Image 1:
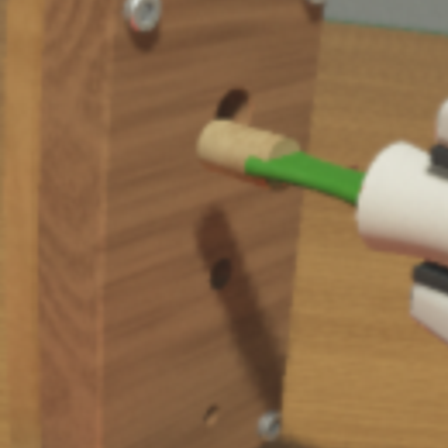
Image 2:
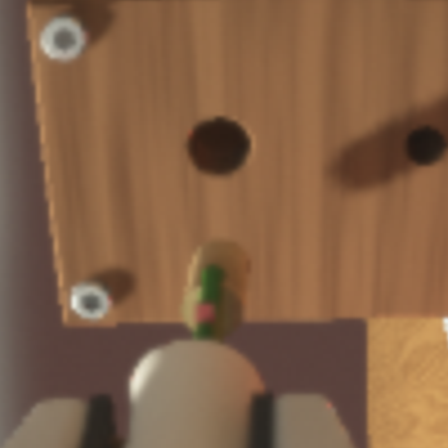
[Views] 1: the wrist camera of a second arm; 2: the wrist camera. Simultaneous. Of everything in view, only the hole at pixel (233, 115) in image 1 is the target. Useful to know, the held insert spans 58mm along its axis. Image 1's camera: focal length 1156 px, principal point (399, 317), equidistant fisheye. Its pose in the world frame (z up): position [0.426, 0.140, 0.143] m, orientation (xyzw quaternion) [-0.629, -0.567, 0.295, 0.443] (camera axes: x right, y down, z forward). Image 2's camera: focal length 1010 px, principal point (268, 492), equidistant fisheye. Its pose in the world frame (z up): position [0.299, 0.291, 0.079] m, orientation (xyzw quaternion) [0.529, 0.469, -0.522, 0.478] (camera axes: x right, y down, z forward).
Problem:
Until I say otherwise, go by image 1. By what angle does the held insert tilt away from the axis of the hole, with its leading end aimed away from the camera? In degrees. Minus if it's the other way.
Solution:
2
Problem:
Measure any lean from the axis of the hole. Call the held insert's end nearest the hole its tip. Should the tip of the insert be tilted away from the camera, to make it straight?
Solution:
No
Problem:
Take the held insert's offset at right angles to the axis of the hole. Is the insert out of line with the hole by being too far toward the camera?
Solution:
Yes
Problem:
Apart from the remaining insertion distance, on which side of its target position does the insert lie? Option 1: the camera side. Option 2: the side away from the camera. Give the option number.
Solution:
1
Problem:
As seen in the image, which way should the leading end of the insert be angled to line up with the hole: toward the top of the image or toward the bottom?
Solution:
top
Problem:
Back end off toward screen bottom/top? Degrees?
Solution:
Toward screen top, 2°
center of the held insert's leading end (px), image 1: (214, 145)
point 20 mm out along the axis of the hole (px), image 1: (324, 145)
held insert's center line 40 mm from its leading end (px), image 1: (423, 207)
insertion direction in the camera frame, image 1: [-0.82, -0.34, 0.46]
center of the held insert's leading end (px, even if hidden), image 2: (221, 263)
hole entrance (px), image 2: (220, 146)
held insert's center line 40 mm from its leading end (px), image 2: (192, 424)
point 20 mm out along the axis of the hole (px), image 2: (215, 197)
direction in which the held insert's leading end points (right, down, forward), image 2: [0.04, -0.64, 0.77]
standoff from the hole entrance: 9.3 mm
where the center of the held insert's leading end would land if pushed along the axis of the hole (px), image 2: (223, 237)
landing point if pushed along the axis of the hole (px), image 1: (173, 130)
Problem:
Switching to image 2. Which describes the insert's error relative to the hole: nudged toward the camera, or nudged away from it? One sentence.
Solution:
It's nudged away from the camera.
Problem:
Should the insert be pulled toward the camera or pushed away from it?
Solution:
pulled
